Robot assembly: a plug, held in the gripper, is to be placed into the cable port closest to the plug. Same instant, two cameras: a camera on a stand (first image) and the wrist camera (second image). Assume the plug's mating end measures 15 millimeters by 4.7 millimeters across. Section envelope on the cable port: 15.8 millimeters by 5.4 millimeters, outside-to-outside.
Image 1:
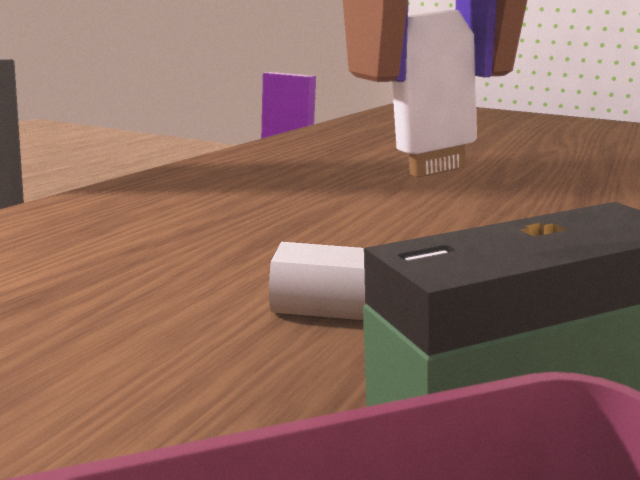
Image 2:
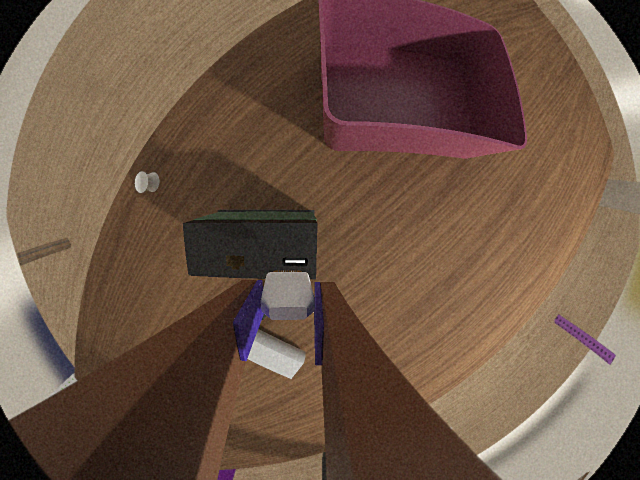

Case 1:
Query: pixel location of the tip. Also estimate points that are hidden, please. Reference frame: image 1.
[438, 170]
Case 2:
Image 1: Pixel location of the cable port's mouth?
[426, 252]
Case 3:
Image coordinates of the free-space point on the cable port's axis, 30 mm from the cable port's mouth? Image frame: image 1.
[426, 140]
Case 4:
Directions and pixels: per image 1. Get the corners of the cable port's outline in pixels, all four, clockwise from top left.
[395, 254], [447, 244], [457, 250], [405, 260]
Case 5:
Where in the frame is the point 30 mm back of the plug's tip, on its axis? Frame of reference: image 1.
[432, 52]
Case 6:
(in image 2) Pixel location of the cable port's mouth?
[295, 262]
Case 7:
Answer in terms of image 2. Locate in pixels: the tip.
[287, 274]
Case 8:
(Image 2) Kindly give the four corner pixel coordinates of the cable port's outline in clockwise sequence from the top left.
[282, 257], [308, 257], [307, 266], [282, 266]
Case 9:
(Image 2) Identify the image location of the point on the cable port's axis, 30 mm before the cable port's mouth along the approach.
[293, 281]
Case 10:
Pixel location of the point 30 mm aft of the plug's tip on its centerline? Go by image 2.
[287, 301]
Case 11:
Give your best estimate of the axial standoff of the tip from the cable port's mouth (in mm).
21.9 mm
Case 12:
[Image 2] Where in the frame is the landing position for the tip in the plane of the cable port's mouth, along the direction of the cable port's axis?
[289, 261]
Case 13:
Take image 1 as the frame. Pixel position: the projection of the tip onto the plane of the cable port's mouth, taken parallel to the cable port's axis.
[438, 250]
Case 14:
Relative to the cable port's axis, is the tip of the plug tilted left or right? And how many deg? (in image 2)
left, 3°
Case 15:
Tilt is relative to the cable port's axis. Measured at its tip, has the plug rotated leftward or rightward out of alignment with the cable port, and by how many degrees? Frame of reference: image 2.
Leftward, 3°
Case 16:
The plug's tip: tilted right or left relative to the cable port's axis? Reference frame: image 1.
right
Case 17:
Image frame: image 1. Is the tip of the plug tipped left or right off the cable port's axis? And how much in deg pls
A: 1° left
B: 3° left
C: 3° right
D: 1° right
C
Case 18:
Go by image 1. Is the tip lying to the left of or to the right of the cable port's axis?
right
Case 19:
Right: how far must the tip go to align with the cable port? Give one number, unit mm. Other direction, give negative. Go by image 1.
-3.0
